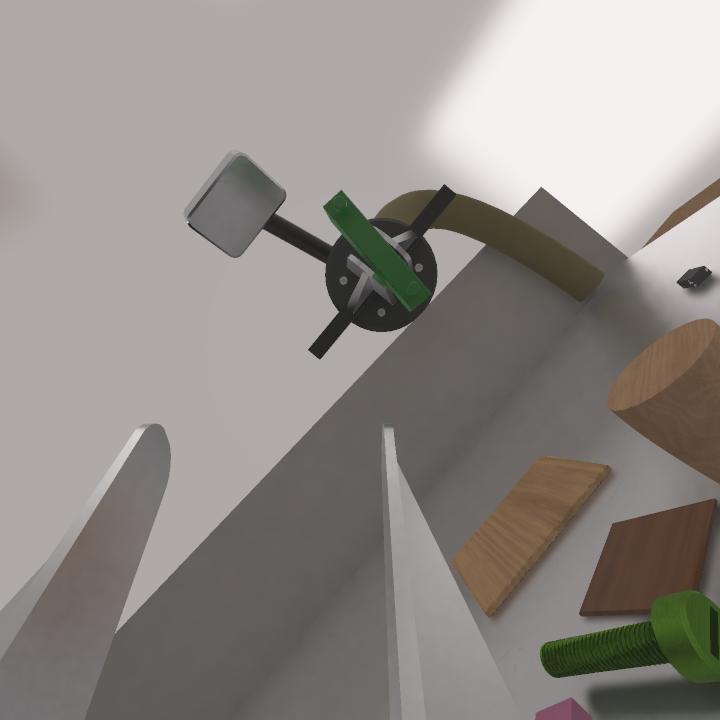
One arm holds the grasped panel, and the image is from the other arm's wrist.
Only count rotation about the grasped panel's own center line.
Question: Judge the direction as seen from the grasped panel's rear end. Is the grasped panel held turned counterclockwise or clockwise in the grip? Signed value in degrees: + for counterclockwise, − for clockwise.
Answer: +9

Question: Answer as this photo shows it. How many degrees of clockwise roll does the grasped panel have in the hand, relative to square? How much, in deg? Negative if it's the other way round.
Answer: +9

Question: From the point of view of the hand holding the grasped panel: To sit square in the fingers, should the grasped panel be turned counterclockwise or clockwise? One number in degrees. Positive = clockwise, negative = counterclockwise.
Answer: +9
